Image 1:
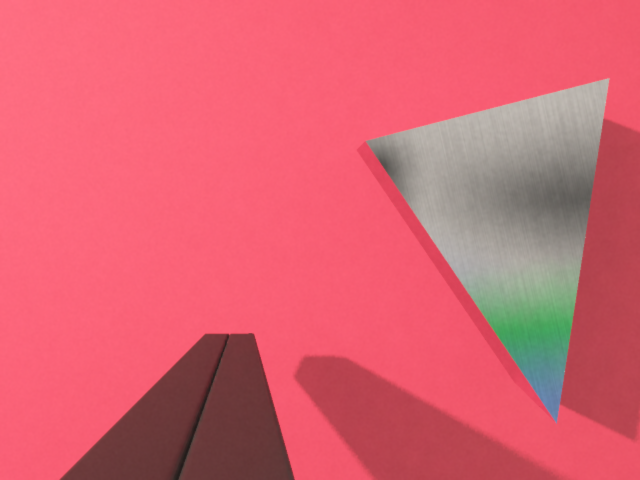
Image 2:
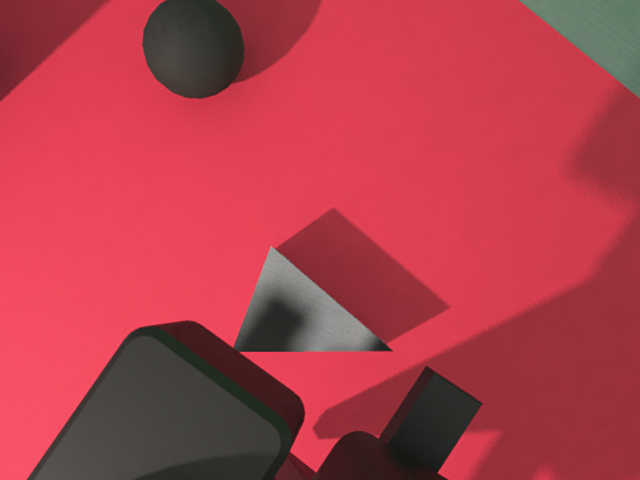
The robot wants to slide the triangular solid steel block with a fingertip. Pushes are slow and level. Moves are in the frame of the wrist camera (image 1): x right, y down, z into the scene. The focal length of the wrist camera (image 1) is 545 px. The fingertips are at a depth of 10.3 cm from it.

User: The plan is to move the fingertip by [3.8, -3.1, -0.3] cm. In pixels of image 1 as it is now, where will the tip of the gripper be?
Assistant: [438, 177]

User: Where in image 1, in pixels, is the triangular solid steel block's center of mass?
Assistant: [491, 215]

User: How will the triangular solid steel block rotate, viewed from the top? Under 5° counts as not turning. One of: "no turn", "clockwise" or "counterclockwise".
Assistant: clockwise
